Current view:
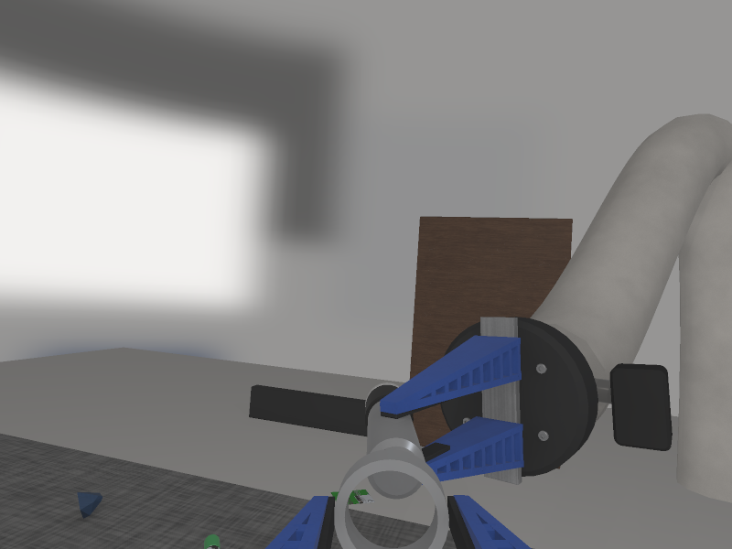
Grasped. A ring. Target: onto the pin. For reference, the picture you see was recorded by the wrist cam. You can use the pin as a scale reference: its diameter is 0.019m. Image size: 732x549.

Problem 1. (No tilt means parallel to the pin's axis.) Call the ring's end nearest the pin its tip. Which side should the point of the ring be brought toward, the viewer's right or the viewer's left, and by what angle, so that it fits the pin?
The viewer's left, 3°

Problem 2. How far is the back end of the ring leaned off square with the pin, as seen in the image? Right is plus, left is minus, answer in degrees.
-3°

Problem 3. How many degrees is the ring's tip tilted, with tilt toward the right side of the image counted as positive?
3°

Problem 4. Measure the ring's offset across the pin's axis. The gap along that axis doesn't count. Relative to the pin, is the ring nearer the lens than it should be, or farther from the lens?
Farther

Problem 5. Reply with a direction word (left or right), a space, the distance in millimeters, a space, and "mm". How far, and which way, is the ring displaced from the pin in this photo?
left 2.7 mm

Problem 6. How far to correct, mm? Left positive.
-2.7 mm

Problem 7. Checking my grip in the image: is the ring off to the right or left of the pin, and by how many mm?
Left, 2.7 mm
